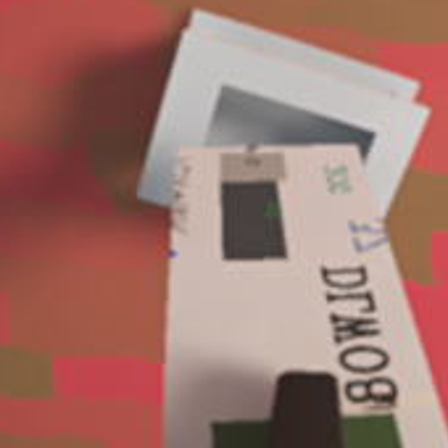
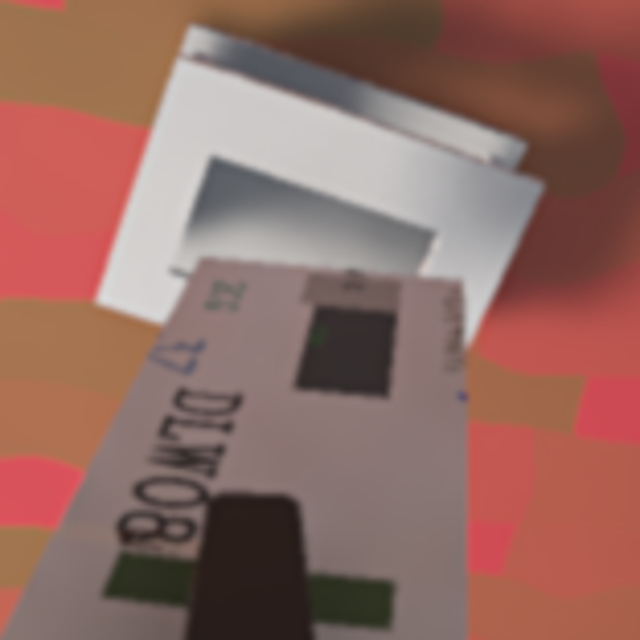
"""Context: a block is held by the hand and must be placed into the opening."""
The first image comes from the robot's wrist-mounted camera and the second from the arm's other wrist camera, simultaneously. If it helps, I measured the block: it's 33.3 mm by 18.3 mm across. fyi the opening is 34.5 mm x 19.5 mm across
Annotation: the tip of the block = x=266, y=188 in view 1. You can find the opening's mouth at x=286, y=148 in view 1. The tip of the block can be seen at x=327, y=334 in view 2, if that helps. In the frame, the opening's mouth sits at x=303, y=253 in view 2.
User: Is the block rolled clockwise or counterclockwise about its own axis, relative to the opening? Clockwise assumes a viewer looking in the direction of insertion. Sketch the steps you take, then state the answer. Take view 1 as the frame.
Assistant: Across its tip, its midline runs from x=179, y=190 to x=353, y=186
Matched to the opening, that would run from x=182, y=167 to x=348, y=208
So it's rolled about 17° counterclockwise
So: Counterclockwise
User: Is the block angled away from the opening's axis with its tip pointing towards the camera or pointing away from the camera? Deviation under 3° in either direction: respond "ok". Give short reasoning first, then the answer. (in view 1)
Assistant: Tip at x=266, y=188
30 mm back along its center line: x=278, y=284
If it were straight, that would be at x=260, y=271
The difference has a component of 12.9 px away from the camera
At about 5.31 px/mm, that's 12.9 / 5.31 = 2.4 mm
Its back end leans asin(2.4 / 30) = 5° that way, so its tip points towards the camera
So: Towards
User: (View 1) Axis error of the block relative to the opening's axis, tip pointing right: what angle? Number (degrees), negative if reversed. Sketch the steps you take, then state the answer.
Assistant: Tip at x=266, y=188
30 mm back along its center line: x=278, y=284
If it were straight, that would be at x=260, y=271
The difference has a component of 18.8 px right
At about 6.27 px/mm, that's 18.8 / 6.27 = 3.0 mm
Its back end leans asin(3.0 / 30) = 6° that way, so its tip points left
So: -6
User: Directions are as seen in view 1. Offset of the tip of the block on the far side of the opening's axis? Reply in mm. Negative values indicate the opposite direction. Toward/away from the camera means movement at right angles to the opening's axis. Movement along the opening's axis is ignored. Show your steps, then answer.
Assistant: View 1: tip at x=266, y=188, opening at x=286, y=148
View 2: tip at x=327, y=334, opening at x=303, y=253
Let g be the gap along the axis, d the offset away from view 1's camera, and s the offset to the right in view 1
s ≈ -3.4 mm
In view 1 it looks 7.7 mm out along the axis: 0.39 g + 0.92 d + 0.02 s = 7.7
In view 2 it looks 10.3 mm out along the axis: 0.42 g - 0.91 d - 0.05 s = 10.3
Solving: g = 22.1 mm, d = -0.9 mm
So: -0.9
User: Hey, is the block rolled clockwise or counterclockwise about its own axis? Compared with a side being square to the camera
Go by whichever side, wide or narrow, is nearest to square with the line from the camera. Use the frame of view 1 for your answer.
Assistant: Clockwise
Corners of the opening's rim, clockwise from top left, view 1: x=222, y=83, x=377, y=133, x=346, y=209, x=196, y=164
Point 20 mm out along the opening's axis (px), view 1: x=284, y=189
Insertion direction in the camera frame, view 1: [-0.03, -0.49, 0.87]
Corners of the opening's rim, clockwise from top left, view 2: x=210, y=154, x=441, y=233, x=390, y=345, x=168, y=272
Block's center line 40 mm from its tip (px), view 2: x=291, y=489
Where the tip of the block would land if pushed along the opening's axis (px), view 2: x=326, y=261
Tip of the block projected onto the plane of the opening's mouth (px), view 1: x=270, y=143
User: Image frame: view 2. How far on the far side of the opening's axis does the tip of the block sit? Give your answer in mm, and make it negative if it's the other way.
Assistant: +1.3
